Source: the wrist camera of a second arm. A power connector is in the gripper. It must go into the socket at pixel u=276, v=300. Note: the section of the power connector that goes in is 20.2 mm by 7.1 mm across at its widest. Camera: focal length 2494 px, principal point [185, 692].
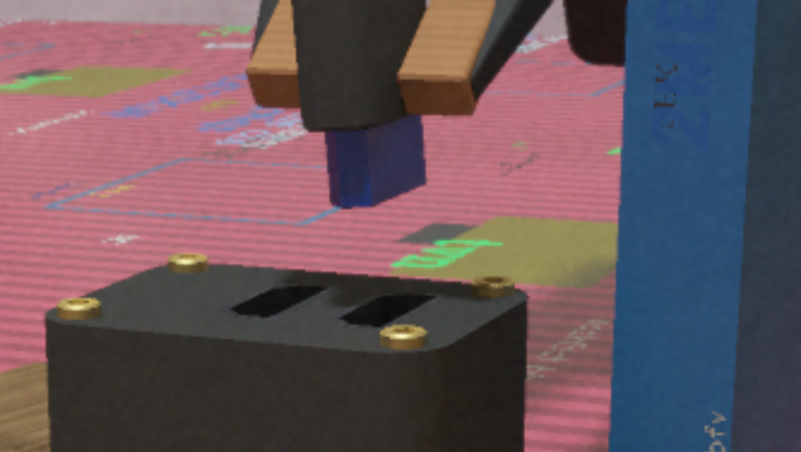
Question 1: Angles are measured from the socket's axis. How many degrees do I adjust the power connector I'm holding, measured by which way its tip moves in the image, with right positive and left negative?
-4.8°
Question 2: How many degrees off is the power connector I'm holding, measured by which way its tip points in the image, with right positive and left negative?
4.8°
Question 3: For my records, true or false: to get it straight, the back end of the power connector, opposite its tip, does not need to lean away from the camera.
True
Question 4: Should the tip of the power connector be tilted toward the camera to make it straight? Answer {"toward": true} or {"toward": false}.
{"toward": false}
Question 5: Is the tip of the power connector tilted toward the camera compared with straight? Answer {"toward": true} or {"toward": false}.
{"toward": true}
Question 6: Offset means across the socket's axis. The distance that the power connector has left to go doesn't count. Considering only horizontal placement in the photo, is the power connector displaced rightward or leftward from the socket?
It's displaced rightward.
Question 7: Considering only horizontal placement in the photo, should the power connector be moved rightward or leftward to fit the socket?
It should be moved leftward.
